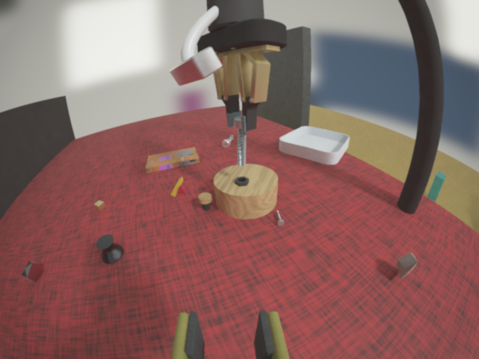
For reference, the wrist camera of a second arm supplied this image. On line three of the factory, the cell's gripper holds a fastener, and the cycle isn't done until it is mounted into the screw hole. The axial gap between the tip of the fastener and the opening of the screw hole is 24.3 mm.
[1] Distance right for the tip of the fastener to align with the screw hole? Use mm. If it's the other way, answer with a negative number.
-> -0.3
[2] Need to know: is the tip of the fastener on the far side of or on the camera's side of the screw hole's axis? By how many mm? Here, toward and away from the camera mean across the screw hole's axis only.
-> Hard to tell from this view: somewhere between 1.0 mm to the camera's side and 12.0 mm to the far side. I'd look again from closer, or from another side.
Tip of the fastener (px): [241, 164]
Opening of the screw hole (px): [241, 179]
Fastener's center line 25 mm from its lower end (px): [241, 148]
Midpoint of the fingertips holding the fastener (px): [241, 127]
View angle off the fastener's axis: 66.1°
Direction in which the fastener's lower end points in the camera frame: [-0.01, 0.88, 0.47]
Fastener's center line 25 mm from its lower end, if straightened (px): [240, 149]
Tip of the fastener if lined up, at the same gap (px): [241, 165]
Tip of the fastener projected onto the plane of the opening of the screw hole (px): [242, 179]
